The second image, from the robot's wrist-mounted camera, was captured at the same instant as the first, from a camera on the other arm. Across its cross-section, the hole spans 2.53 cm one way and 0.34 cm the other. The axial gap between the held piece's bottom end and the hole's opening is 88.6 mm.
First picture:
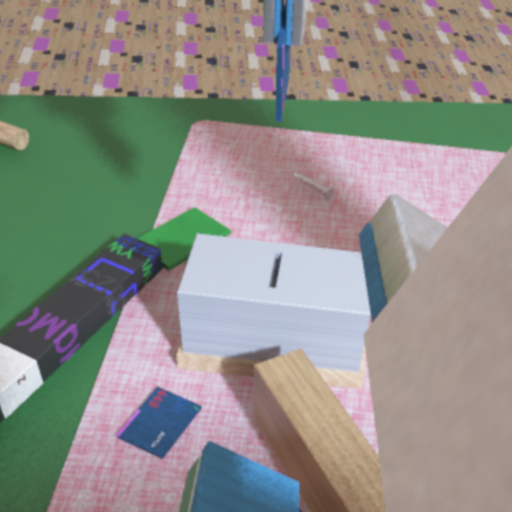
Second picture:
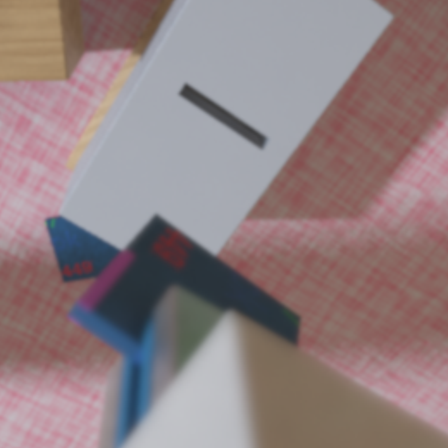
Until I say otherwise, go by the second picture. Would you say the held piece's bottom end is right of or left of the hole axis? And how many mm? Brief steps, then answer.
Leading end at (225, 270), hole at (225, 117)
Gap along the axis ≈ 88.6 mm
Pushed straight in, it lands at (202, 104)
Its miss has a component of 22.5 px left
Scale that way ≈ 4.11 px/mm
Offset = 22.5 / 4.11 = 5.5 mm
Answer: 5.5 mm left
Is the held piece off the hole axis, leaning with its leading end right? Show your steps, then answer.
Leading end at (225, 270)
10 mm back along its center line: (213, 297)
If it were straight, that would be at (230, 307)
The difference has a component of 16.6 px left
At about 8.16 px/mm, that's 16.6 / 8.16 = 2.0 mm
Its rear end leans asin(2.0 / 10) = 12° that way, so its leading end points right
Answer: Yes
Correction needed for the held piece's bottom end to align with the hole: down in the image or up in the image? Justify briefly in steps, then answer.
Leading end at (225, 270), hole at (225, 117)
Gap along the axis ≈ 88.6 mm
Pushed straight in, it lands at (202, 104)
Its miss has a component of 12.6 px up in the image
Scale that way ≈ 4.13 px/mm
Offset = 12.6 / 4.13 = 3.1 mm
Answer: Down
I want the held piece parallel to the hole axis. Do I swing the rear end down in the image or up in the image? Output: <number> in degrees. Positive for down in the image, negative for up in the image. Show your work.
Leading end at (225, 270)
10 mm back along its center line: (213, 297)
If it were straight, that would be at (230, 307)
The difference has a component of 9.1 px up in the image
At about 7.12 px/mm, that's 9.1 / 7.12 = 1.3 mm
Its rear end leans asin(1.3 / 10) = 7° that way, so its leading end points down in the image
Answer: 7
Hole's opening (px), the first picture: (275, 269)
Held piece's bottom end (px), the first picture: (282, 98)
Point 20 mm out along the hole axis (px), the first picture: (277, 235)
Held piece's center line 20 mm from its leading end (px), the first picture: (283, 53)
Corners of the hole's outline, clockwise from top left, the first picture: (275, 251), (282, 252), (275, 288), (268, 287)
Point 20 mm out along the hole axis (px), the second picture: (230, 141)
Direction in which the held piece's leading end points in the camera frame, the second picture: [0.18, -0.38, 0.91]
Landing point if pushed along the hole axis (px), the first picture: (275, 278)
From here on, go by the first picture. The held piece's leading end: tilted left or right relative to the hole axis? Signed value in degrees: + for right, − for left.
1
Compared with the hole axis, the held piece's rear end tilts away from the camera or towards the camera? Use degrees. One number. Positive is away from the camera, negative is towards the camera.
-14
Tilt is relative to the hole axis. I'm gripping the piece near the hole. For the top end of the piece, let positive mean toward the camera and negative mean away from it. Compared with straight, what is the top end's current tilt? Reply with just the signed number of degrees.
14
